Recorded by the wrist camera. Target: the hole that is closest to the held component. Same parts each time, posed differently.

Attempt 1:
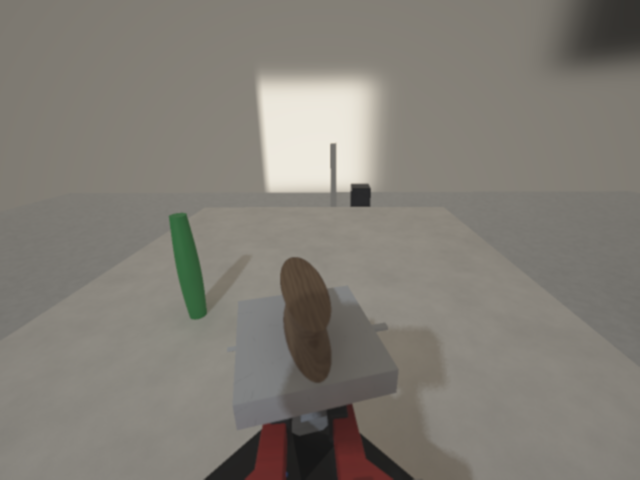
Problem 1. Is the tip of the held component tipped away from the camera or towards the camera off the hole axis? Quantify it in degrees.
0°

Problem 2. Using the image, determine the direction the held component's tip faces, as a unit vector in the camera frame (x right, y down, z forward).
[0.01, 0.93, 0.37]

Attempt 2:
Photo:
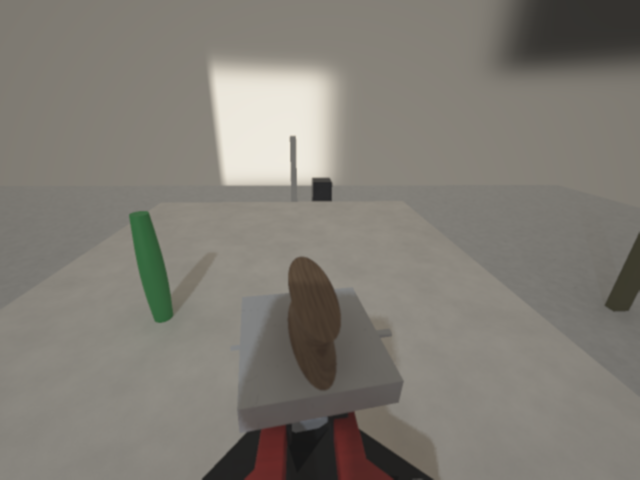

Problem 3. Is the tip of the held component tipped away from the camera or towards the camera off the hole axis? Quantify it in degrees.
away, 2°

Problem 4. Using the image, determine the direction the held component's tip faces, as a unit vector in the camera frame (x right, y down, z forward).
[-0.05, 0.91, 0.41]
